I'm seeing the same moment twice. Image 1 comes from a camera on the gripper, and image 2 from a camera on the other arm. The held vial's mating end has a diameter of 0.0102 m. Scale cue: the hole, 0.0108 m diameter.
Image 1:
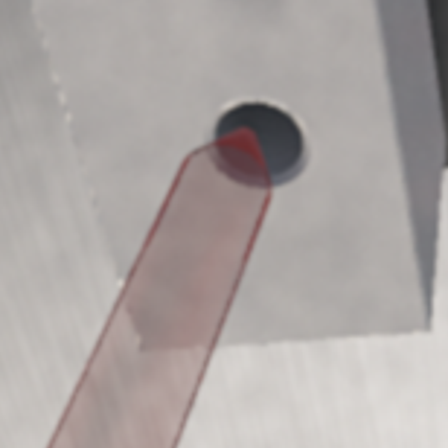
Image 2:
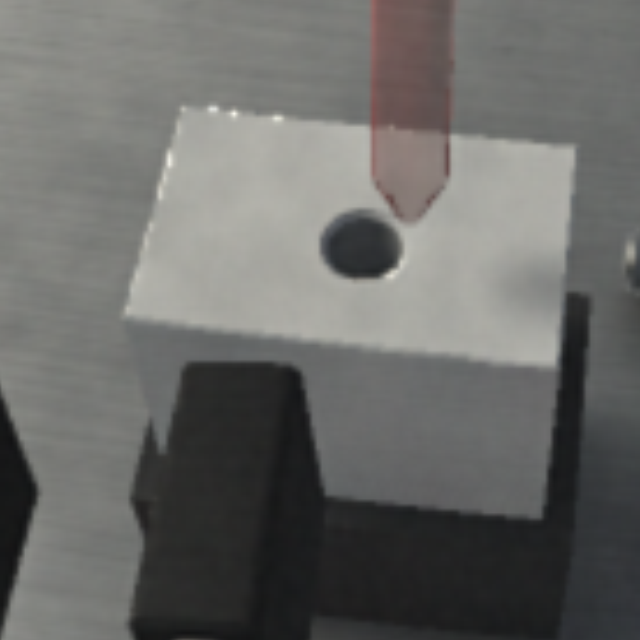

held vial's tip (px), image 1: (245, 137)
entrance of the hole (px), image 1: (257, 144)
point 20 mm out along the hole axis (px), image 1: (231, 246)
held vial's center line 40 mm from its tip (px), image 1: (142, 378)
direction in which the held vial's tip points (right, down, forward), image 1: [0.11, -0.60, 0.79]
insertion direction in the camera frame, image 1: [0.02, -0.60, 0.80]
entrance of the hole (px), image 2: (365, 245)
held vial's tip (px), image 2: (409, 218)
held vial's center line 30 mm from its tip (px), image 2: (412, 54)
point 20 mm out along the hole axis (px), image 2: (360, 154)
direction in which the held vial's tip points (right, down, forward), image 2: [-0.08, 0.75, 0.66]
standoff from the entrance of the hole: 8.7 mm
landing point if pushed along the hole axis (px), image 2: (409, 256)
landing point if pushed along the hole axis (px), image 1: (256, 96)
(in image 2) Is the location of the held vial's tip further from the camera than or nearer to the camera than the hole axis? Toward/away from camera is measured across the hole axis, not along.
nearer
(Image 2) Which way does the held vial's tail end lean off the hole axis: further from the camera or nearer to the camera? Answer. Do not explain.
further
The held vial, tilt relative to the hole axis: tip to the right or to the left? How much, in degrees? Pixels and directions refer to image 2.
left, 1 deg
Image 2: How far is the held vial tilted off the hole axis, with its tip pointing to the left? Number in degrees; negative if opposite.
1
